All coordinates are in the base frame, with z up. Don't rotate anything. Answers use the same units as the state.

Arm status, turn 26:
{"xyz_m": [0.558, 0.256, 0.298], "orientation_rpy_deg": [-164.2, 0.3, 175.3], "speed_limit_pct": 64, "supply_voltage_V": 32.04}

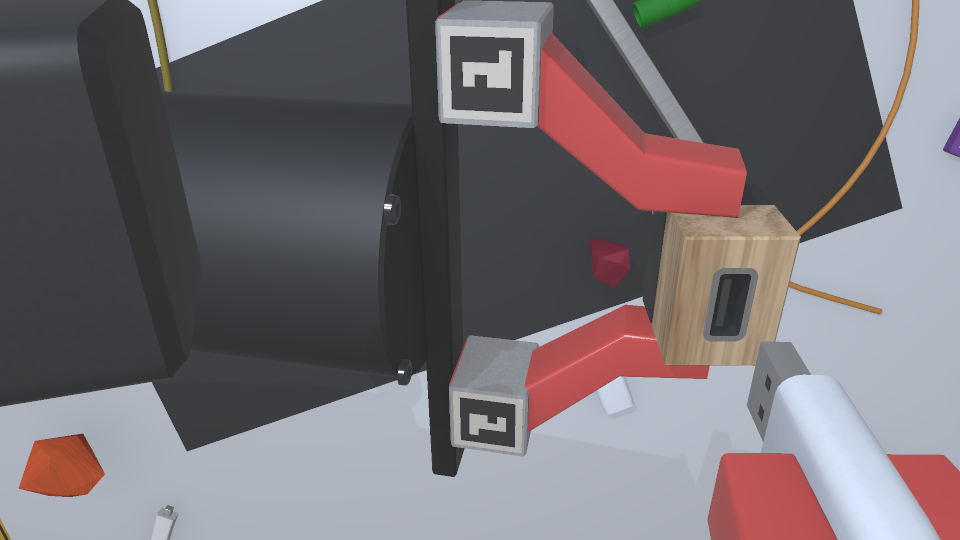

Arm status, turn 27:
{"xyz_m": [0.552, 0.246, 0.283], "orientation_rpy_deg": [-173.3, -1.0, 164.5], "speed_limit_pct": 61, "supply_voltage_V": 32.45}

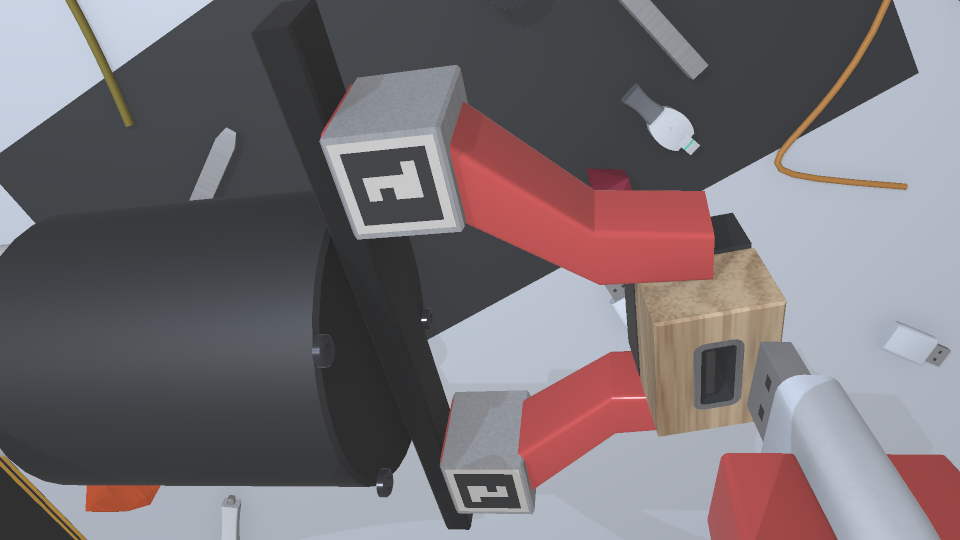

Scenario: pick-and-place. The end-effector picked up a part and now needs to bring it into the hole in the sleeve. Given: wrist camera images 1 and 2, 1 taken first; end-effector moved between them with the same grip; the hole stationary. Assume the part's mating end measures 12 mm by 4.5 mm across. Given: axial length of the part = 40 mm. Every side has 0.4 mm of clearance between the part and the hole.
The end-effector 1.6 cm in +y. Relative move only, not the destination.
[0.000, 0.016, 0.000]
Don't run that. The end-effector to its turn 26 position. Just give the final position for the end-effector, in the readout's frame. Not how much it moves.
[0.558, 0.256, 0.298]
